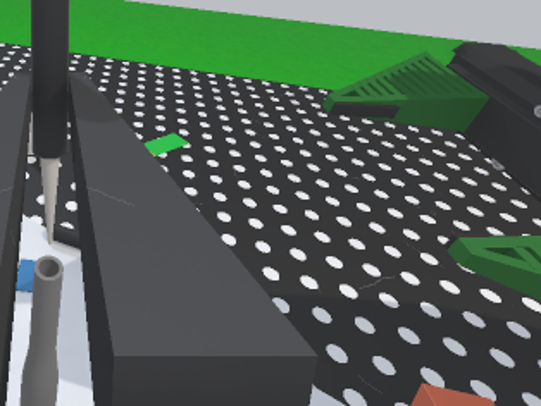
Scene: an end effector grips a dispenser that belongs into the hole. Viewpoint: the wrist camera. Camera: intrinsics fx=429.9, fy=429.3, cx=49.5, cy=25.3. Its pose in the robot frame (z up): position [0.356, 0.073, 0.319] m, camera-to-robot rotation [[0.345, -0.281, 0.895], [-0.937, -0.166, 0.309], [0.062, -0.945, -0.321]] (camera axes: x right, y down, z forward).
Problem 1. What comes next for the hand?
Swing the dispenser's rear end 4° to the right and 6° nearer to the camera, pivoting on its tip. Shift the dispenser 4 mm nearer to the camera. Then push it straight in.

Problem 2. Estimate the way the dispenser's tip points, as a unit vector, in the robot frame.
[-0.08, -0.09, -0.99]

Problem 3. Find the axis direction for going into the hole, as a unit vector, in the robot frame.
[0.00, 0.00, -1.00]
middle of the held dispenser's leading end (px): (49, 243)
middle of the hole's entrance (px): (48, 267)
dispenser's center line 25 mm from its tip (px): (49, 190)
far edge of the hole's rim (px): (49, 259)
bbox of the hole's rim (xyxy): [38, 258, 59, 277]
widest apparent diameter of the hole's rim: 21 px
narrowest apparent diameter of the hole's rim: 18 px
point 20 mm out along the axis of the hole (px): (51, 230)
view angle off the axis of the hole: 42°
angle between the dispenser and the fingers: 90°
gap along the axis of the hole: 9 mm
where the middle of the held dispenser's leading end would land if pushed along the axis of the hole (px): (48, 259)
